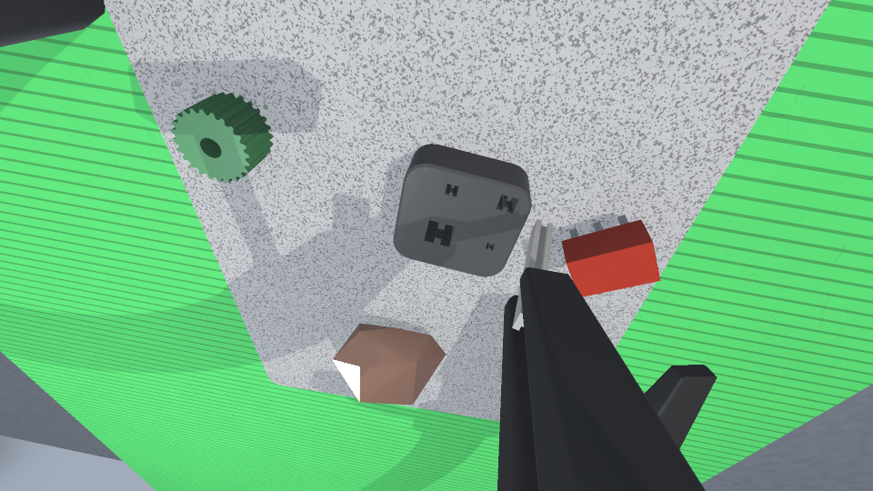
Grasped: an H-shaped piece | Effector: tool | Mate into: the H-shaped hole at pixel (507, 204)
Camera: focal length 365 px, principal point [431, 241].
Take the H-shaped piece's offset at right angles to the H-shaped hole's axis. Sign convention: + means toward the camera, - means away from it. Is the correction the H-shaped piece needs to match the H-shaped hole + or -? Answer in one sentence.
The correction is +.
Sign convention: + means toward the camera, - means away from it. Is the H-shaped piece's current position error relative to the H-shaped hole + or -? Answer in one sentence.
The error is -.
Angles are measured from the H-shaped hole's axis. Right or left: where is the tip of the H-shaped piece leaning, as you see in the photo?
right
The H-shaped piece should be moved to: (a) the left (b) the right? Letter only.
a
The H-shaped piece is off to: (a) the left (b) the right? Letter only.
b
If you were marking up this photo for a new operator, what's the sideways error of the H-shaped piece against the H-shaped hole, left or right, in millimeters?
Right, 14 mm
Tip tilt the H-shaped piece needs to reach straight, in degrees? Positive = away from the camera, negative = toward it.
-7.8°
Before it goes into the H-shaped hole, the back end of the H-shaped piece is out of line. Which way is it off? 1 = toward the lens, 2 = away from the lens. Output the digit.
1
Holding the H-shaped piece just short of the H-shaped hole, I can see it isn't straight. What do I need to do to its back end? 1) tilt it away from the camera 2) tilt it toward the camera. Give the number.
1
